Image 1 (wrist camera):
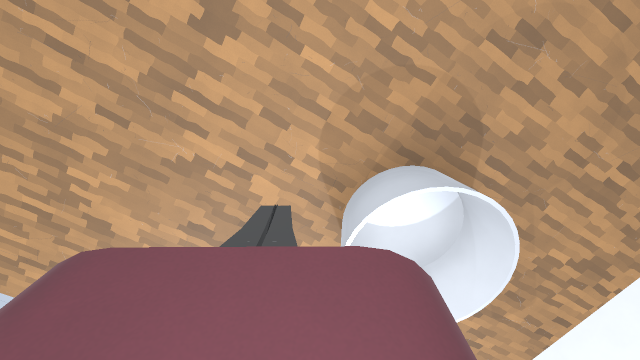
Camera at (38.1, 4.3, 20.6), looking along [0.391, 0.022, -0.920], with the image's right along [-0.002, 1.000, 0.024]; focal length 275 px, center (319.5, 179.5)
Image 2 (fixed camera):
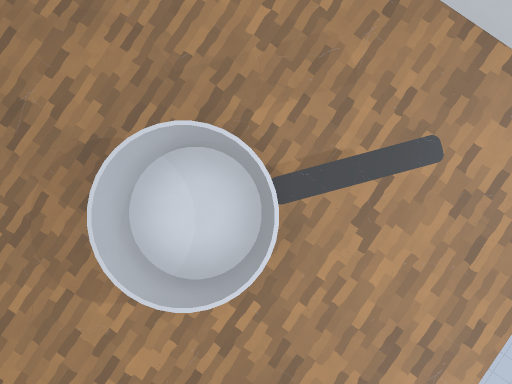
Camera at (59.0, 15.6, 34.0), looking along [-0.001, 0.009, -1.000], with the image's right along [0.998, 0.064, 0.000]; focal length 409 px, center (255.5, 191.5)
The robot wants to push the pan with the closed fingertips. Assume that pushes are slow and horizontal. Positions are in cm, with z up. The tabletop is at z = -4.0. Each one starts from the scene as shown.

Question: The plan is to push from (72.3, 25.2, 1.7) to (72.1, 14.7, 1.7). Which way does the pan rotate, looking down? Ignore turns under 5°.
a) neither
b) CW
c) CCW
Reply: b

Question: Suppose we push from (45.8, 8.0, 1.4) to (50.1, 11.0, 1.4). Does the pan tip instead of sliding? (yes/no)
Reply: no

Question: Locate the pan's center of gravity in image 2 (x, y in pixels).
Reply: (200, 211)
